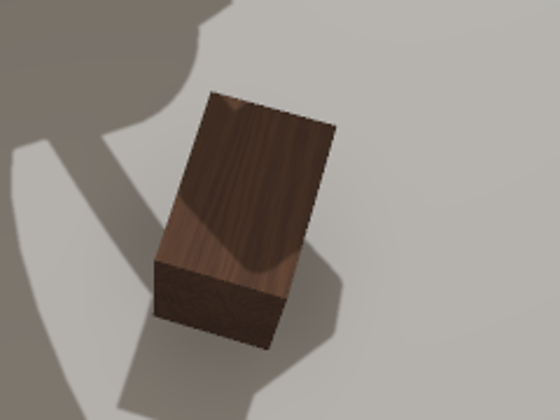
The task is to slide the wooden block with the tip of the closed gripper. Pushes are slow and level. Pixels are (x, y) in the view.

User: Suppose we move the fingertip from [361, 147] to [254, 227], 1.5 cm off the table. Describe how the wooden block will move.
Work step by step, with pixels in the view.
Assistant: In the view, it goes mostly left.
The center of mass is at [240, 225]. Projected to the push's height, it's at [237, 239].
The push's line passes through the center of mass.
Pushing left, through the center of mass, slides it with almost no turn.
Answer: It slides along with almost no turn.
